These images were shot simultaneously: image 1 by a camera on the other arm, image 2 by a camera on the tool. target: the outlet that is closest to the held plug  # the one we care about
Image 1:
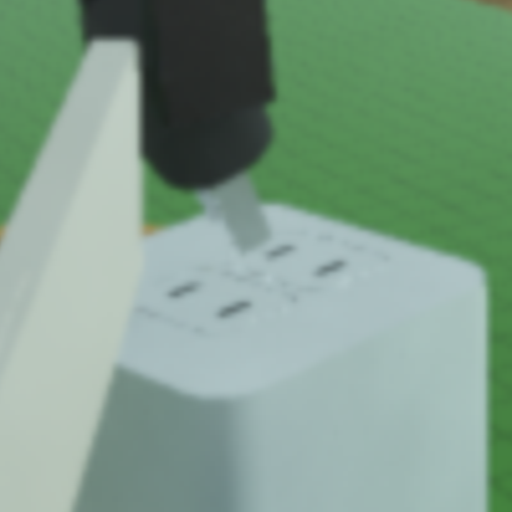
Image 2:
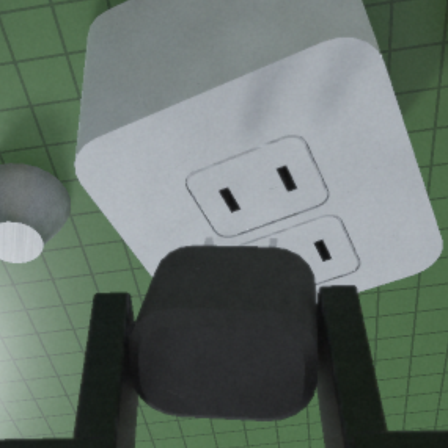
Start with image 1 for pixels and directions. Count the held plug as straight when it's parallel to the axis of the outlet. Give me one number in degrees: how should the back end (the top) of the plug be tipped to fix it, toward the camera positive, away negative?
-16°
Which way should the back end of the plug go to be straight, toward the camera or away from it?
Away from the camera, by 16°.
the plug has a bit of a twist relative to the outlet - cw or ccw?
cw
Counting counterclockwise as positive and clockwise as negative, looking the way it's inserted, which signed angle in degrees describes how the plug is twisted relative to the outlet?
-22°
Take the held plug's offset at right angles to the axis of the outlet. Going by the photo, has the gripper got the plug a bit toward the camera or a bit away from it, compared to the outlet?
A bit toward the camera, 2.5 mm.
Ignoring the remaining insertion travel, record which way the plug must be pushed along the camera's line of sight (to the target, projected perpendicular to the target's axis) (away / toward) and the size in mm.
Away, 2.5 mm
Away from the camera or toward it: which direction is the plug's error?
Toward the camera.
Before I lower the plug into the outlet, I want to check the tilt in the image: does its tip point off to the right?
Yes
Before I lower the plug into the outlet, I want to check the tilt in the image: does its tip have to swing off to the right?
No
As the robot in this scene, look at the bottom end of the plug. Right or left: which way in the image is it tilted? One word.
right
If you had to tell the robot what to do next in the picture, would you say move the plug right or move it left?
I'd say move it left.
